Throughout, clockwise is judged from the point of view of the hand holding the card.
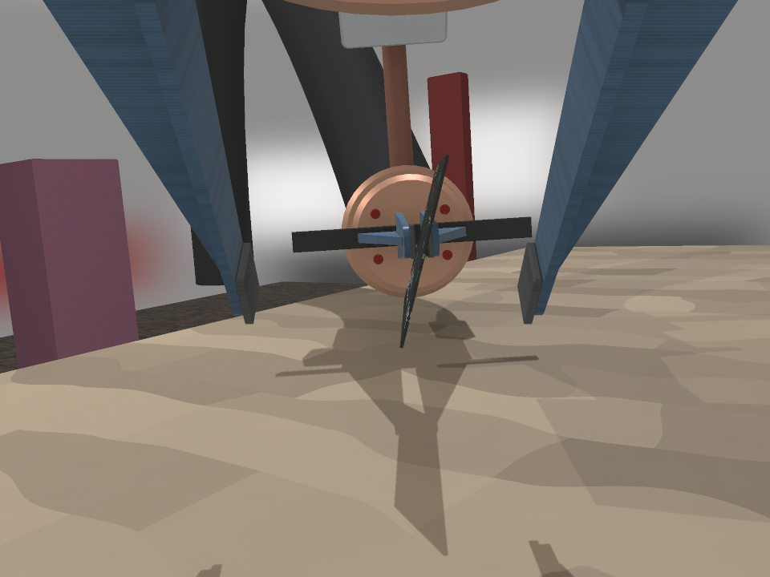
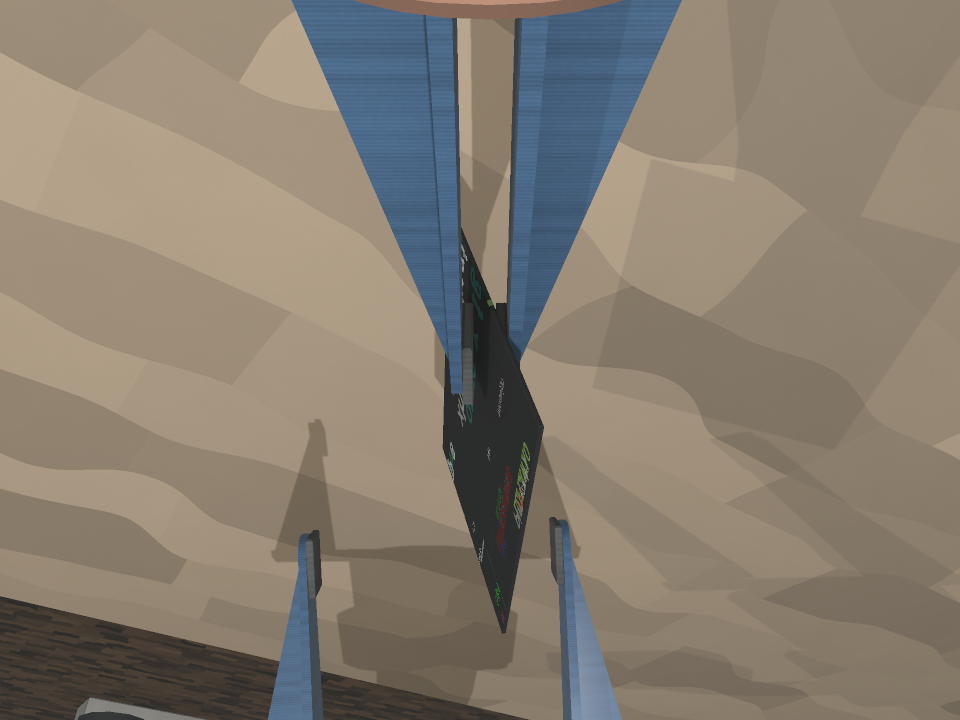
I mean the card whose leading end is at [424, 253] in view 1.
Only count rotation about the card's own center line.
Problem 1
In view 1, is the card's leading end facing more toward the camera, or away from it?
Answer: toward
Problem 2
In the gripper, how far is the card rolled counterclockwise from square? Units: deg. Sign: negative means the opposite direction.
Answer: 16.7
